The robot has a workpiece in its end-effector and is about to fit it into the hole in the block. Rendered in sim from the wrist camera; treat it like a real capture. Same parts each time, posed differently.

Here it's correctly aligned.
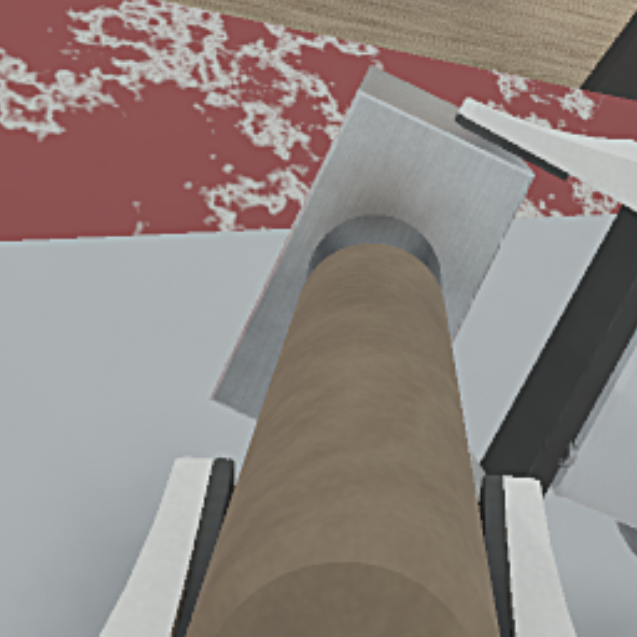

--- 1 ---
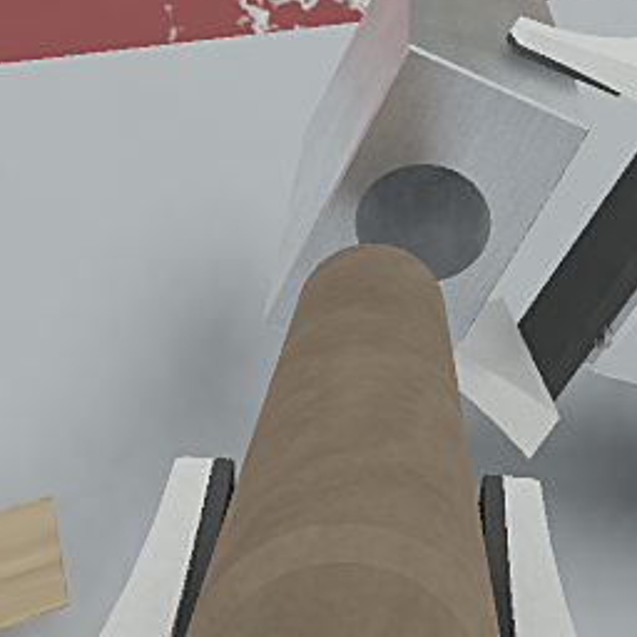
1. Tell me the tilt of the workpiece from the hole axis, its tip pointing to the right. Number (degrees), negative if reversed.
-0.5
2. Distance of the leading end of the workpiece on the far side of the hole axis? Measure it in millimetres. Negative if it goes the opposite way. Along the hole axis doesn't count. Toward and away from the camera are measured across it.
+3.9
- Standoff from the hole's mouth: 20.3 mm
